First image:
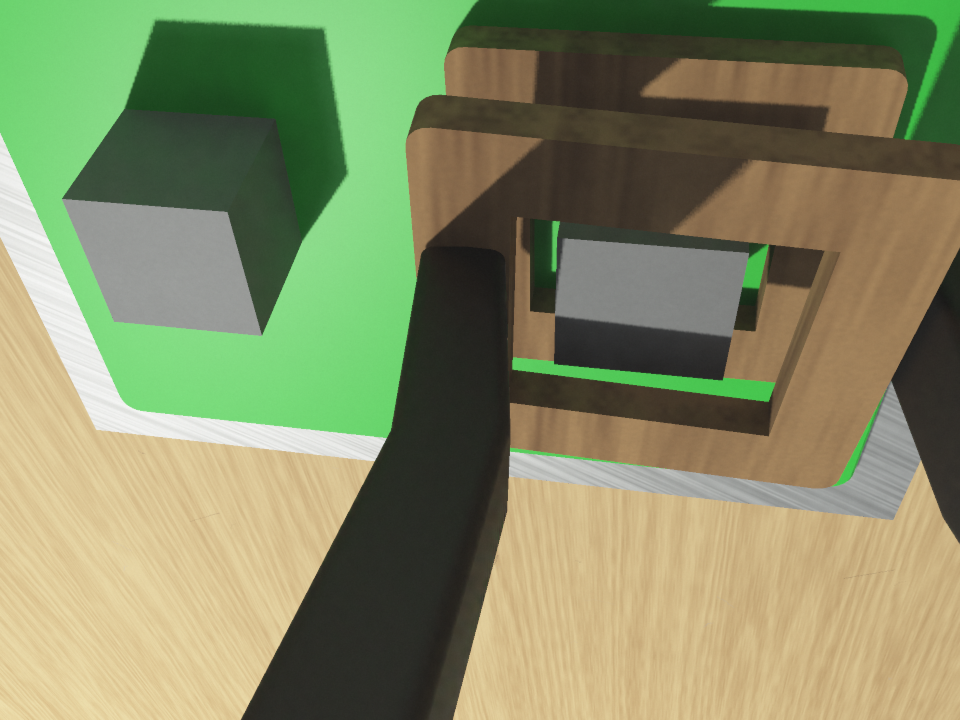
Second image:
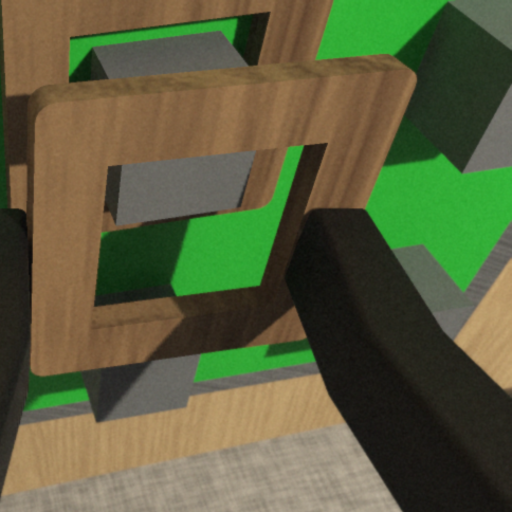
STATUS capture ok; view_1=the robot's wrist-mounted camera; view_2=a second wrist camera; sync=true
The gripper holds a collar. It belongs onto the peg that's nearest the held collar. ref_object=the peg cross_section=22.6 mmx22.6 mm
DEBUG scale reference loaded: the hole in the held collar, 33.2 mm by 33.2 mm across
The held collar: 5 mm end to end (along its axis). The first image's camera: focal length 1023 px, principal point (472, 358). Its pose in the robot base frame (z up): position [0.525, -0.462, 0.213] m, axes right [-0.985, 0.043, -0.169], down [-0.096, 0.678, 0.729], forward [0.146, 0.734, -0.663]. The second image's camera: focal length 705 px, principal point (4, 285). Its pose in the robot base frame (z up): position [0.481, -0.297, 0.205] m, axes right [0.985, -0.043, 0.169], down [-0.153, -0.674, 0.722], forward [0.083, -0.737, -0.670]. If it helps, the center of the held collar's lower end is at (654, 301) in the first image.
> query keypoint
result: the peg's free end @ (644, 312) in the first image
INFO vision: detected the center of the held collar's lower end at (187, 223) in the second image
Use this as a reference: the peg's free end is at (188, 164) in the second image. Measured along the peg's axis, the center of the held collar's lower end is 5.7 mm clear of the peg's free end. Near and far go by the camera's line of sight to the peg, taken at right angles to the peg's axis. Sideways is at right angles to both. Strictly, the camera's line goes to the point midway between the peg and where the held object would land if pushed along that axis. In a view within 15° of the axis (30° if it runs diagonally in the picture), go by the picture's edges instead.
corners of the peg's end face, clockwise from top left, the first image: (556, 237), (749, 253), (722, 380), (553, 364)
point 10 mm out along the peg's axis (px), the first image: (639, 371)
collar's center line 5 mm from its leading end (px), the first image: (652, 334)
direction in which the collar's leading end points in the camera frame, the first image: [0.17, -0.78, 0.60]
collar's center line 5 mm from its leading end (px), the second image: (199, 242)
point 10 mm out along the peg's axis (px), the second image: (211, 204)
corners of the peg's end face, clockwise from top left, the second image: (127, 114), (271, 94), (240, 207), (115, 226)
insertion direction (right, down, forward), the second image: [-0.17, -0.72, 0.67]
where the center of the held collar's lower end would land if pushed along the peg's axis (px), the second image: (176, 201)
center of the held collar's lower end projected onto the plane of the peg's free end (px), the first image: (657, 268)

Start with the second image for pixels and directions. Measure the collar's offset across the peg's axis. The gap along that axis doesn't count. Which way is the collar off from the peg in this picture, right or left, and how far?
Left, 4 mm

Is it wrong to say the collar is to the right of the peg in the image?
Yes

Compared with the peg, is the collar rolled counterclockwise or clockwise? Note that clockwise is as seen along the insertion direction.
clockwise

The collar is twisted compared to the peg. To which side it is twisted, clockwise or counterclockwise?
Clockwise

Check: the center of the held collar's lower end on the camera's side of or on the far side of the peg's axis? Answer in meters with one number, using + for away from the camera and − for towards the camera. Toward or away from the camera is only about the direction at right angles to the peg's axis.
+0.006

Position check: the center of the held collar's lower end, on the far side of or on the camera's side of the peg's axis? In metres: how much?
far side, 0.006 m

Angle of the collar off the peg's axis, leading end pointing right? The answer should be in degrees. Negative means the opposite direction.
-2

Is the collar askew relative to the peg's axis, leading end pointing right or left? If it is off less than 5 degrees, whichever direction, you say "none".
none

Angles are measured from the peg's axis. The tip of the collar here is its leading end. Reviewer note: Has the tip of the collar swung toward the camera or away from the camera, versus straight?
The tip has swung 4° away from the camera.

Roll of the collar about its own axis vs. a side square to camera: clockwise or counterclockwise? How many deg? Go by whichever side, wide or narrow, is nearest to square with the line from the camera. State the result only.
clockwise, 32 degrees

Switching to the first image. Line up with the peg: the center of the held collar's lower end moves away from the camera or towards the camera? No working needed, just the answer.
away

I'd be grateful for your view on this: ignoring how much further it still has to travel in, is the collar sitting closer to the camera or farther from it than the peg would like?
closer
